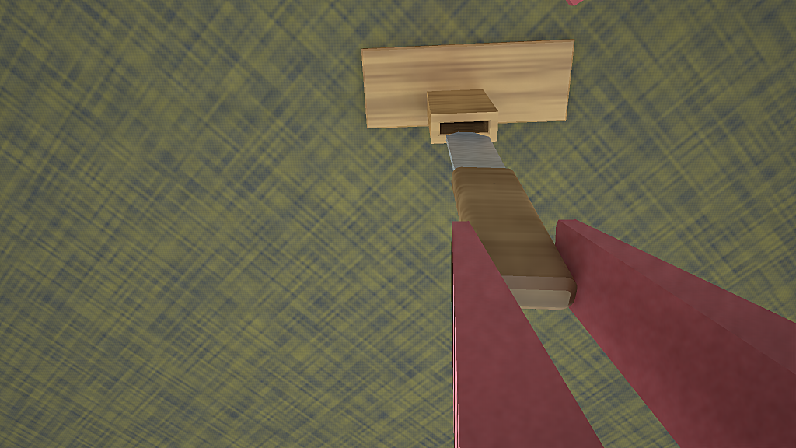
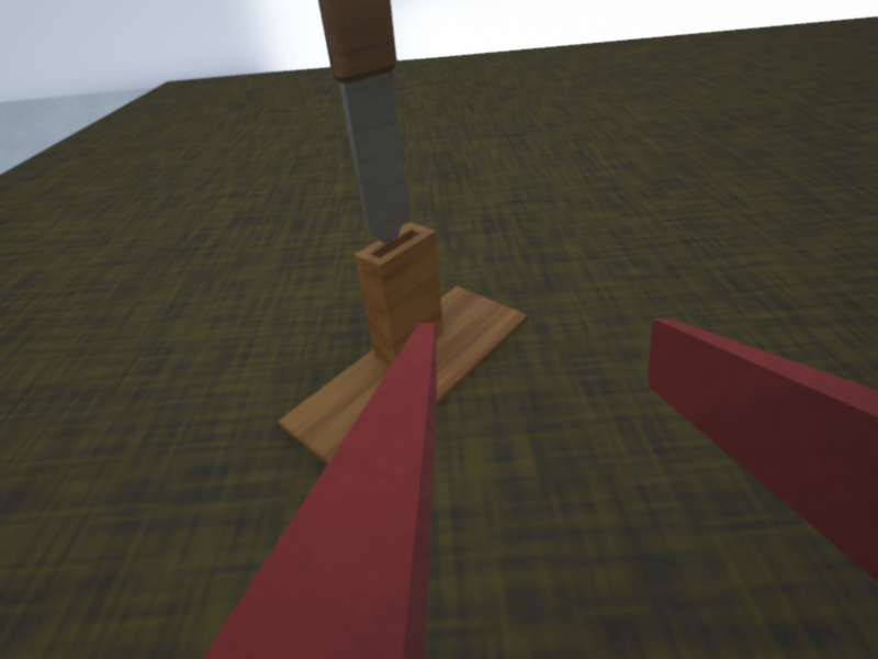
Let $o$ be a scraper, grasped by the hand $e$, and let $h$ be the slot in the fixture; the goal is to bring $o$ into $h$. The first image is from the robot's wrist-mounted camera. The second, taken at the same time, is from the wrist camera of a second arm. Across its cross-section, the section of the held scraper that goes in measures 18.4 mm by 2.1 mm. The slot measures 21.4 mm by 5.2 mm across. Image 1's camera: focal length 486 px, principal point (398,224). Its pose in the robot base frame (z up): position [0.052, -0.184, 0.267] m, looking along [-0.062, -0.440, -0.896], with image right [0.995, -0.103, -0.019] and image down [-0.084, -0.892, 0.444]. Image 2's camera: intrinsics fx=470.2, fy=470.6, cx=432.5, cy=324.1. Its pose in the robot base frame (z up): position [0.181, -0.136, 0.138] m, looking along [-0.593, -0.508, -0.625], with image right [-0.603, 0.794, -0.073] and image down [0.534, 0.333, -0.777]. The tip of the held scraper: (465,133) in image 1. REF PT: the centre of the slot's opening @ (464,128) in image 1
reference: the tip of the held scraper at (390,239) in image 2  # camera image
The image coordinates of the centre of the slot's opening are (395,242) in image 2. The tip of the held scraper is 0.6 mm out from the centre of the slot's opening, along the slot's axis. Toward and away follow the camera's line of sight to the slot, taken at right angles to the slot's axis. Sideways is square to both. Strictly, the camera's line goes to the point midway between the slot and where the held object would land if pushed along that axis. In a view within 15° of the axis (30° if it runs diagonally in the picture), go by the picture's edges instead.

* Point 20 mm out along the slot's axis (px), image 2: (388,190)
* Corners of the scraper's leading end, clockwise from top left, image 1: (457,131), (473,132), (473,134), (457,134)
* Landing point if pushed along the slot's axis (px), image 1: (465,133)
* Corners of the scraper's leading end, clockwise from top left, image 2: (382,243), (396,235), (398,236), (384,243)
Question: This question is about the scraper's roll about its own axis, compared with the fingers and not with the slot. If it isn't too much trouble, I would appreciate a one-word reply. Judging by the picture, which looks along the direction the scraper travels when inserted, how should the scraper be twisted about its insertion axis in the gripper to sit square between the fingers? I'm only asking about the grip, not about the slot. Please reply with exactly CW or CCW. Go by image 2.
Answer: CCW
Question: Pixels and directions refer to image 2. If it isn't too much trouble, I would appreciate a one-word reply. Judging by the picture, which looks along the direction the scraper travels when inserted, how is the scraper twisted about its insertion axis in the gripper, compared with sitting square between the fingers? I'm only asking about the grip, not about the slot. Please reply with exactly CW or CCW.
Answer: CW
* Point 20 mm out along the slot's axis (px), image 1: (469,141)
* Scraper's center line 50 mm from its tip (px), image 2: (368,91)
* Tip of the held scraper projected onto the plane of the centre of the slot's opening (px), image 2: (390,241)
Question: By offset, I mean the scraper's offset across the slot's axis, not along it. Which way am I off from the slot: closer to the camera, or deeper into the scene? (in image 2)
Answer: Deeper into the scene.
